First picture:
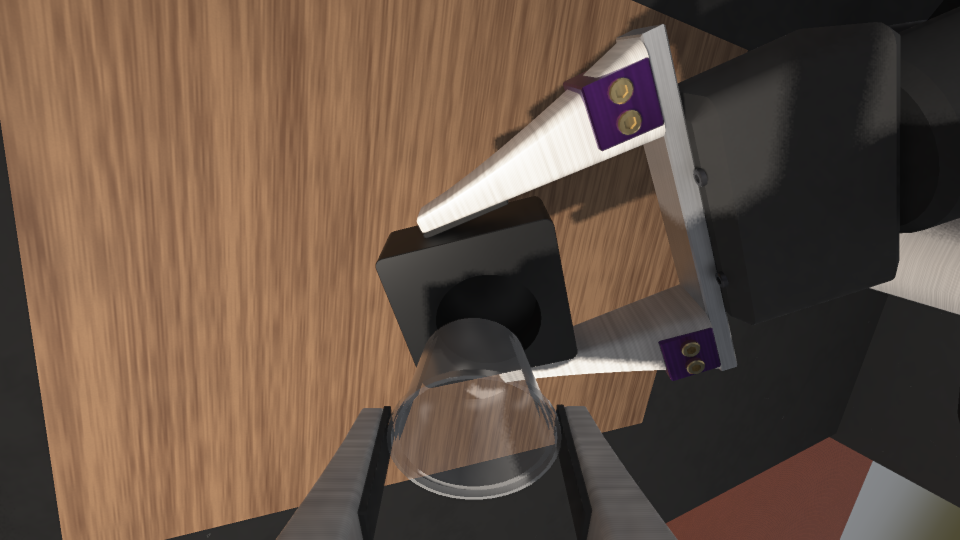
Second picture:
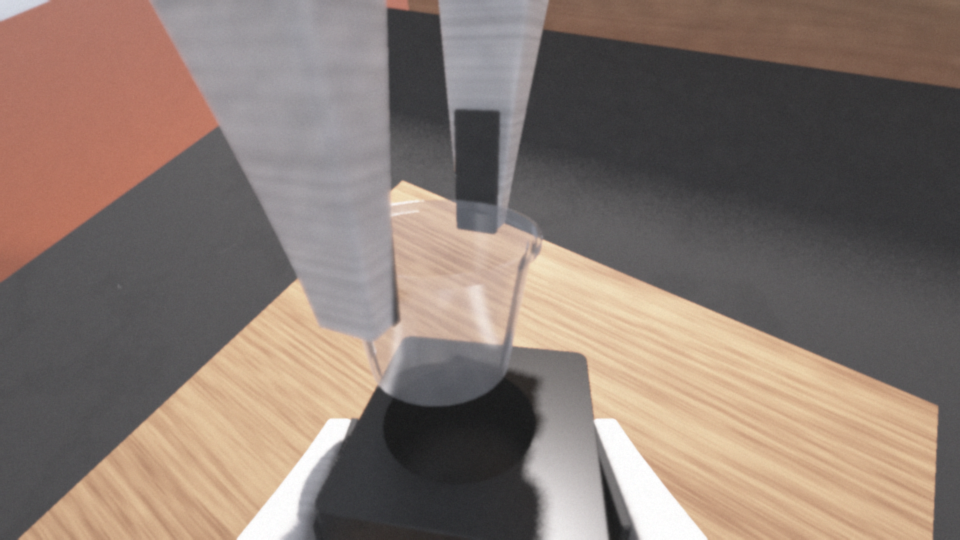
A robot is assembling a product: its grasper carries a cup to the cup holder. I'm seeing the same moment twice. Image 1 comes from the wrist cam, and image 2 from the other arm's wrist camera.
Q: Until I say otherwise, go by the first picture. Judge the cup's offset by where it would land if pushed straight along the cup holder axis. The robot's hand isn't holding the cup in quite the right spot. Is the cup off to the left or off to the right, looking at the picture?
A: It's off to the left.
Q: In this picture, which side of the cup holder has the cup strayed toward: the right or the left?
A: It has strayed toward the left.
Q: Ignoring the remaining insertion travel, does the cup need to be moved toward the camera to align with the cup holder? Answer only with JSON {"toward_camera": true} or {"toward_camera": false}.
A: {"toward_camera": true}
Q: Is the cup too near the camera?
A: No
